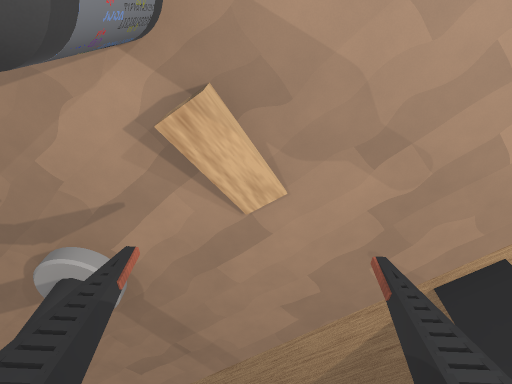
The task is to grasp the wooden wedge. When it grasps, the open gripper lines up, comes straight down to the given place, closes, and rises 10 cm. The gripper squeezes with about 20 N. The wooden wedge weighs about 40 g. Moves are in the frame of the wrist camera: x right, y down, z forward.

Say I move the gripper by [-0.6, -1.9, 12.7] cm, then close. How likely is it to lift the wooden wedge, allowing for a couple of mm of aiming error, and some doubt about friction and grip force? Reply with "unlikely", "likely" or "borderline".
unlikely

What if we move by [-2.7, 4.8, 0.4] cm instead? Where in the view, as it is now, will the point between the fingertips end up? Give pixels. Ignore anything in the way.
[194, 361]

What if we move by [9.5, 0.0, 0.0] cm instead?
[478, 255]

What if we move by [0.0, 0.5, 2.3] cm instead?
[255, 254]

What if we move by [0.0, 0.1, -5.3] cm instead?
[254, 309]

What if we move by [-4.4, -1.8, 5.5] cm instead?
[185, 207]

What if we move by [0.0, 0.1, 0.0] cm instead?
[255, 257]
